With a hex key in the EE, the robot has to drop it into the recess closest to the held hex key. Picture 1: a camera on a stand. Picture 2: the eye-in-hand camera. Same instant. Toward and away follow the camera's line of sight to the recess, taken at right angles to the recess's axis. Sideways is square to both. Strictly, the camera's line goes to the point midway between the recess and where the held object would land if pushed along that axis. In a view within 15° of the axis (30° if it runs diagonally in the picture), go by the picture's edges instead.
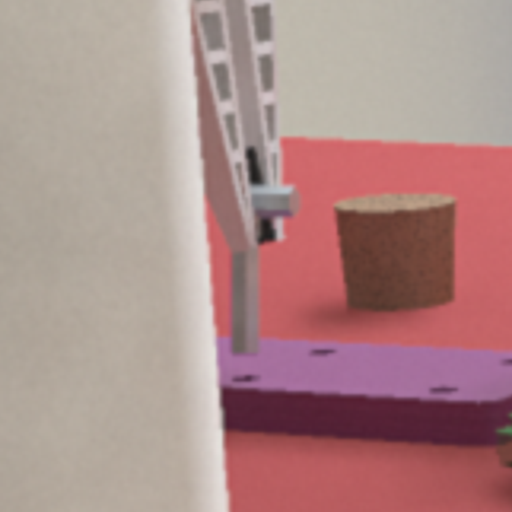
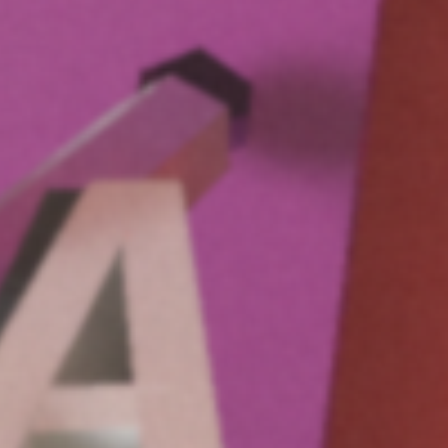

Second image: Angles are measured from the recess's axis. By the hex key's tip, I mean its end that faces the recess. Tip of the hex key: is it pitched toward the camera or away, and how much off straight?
Toward, 5°
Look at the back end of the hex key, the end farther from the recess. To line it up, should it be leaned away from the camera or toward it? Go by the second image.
Toward it
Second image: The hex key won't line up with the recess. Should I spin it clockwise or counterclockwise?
Spin it 9° clockwise.
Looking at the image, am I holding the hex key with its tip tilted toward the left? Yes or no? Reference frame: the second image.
No
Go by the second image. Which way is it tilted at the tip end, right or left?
right
